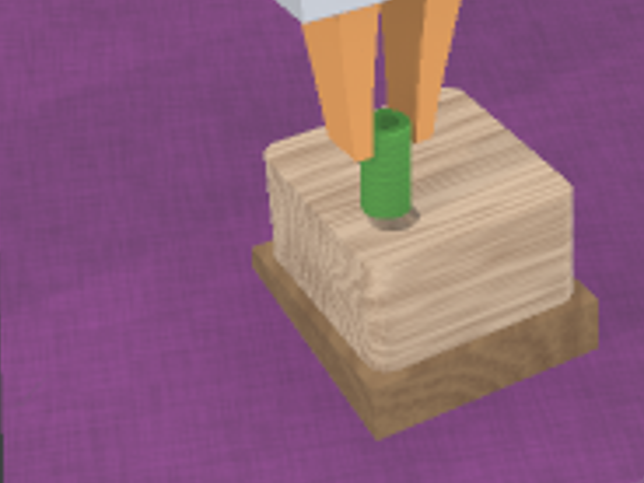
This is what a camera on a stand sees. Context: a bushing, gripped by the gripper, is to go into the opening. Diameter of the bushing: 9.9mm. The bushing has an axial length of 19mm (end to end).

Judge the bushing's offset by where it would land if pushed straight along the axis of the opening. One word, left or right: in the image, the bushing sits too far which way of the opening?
left
